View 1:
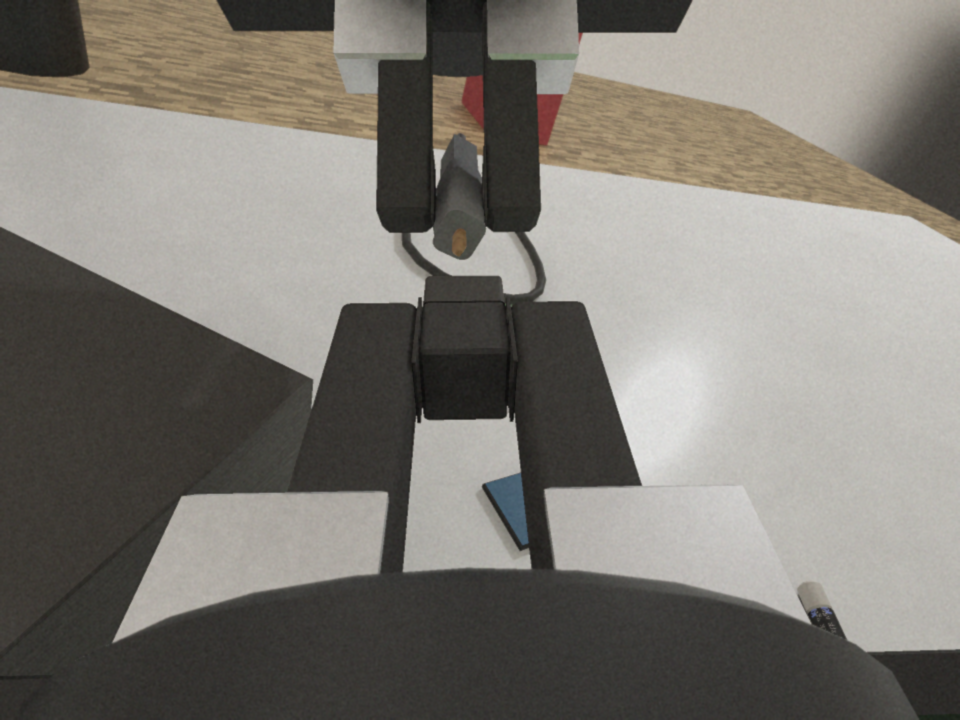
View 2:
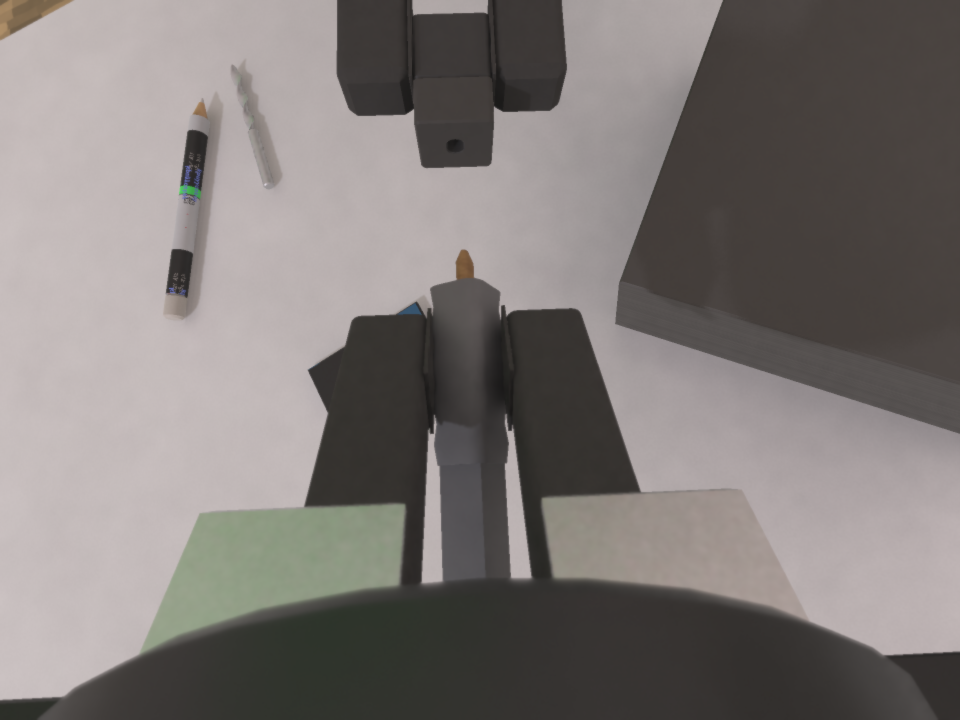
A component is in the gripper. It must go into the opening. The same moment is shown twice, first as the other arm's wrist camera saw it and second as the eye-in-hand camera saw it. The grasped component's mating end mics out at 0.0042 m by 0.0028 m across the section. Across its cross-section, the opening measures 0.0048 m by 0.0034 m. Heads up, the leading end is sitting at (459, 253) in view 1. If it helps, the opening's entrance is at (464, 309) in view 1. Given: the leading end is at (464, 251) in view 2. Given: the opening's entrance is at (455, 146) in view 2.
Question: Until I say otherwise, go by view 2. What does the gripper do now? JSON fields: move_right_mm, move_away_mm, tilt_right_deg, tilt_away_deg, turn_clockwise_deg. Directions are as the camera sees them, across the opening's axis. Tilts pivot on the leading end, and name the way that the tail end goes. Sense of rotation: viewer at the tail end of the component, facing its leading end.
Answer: {"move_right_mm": -1.0, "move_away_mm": 0.7, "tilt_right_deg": 0, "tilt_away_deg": 3, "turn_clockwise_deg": 29}
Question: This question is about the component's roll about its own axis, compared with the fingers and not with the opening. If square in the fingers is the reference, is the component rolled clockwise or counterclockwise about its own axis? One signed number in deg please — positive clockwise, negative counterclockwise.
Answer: -29
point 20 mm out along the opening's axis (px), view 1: (463, 261)
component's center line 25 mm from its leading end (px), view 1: (458, 204)
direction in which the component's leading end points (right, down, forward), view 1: [0.03, 0.67, -0.74]
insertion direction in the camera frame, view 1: [0.03, 0.64, -0.77]
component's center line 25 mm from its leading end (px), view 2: (469, 377)
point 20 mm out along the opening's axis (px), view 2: (458, 239)
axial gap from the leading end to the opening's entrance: 22.6 mm
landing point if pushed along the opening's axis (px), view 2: (460, 144)
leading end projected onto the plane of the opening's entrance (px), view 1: (459, 307)
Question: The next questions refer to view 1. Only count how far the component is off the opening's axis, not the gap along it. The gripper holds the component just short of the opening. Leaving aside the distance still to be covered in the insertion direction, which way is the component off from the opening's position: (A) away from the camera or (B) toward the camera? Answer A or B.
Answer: B
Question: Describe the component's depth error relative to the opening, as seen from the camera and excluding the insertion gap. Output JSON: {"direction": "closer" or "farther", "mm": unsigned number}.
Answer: {"direction": "closer", "mm": 0.7}
